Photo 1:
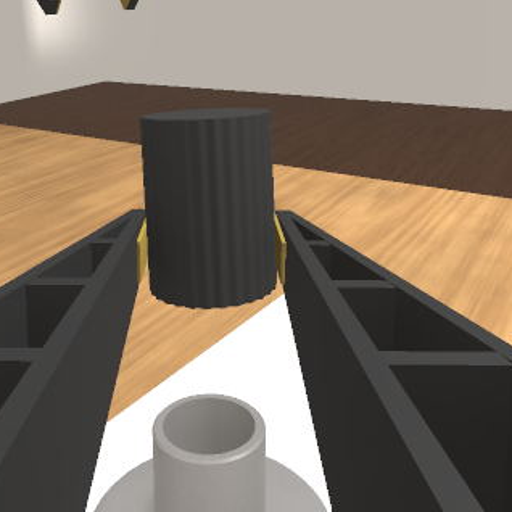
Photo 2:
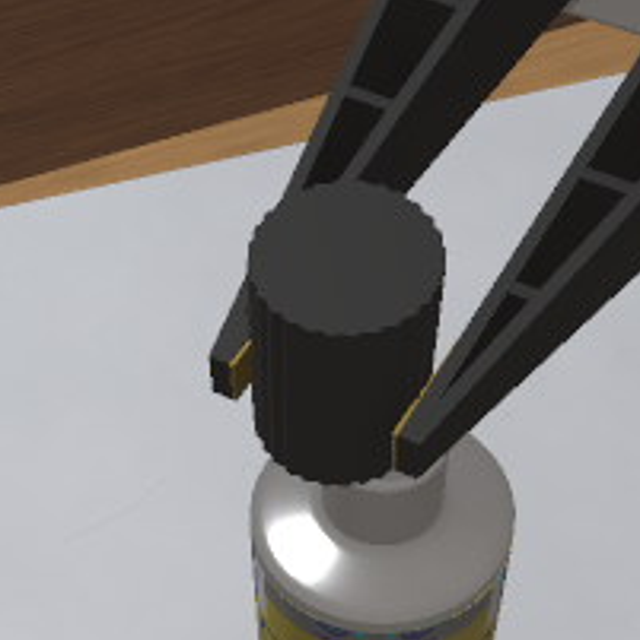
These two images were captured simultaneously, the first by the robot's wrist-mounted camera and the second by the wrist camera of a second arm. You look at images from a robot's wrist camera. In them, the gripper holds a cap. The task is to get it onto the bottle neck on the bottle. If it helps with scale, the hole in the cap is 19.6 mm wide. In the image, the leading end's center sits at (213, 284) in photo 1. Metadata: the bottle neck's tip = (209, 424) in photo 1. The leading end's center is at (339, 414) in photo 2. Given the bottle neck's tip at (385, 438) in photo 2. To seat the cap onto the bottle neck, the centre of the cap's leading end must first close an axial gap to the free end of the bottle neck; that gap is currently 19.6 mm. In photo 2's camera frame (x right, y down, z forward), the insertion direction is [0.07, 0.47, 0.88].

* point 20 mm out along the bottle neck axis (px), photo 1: (207, 311)
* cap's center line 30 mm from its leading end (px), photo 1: (205, 122)
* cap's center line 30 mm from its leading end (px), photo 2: (345, 265)
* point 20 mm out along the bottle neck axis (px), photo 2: (390, 350)
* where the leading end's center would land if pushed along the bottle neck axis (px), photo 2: (338, 497)
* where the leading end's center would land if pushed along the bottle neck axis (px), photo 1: (214, 383)
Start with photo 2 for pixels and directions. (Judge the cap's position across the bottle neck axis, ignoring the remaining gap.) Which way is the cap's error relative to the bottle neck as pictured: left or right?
Left
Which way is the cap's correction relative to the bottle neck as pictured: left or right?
Right
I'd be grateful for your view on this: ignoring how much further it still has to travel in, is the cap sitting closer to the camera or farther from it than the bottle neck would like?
closer
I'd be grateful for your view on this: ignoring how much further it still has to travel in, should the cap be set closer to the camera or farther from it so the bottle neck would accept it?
farther
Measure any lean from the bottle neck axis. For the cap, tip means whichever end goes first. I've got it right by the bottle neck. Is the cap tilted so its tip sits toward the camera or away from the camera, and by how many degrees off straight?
Tip away from the camera, 2°
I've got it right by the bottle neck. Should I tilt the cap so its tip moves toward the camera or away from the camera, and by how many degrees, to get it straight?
Tip toward the camera, 2°
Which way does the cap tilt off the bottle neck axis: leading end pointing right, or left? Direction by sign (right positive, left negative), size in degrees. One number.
-1
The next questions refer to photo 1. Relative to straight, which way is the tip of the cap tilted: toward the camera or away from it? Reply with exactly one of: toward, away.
toward
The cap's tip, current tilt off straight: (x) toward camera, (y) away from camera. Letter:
x
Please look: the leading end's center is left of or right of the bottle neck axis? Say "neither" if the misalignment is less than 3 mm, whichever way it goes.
neither
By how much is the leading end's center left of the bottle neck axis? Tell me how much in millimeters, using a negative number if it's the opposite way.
-1.0
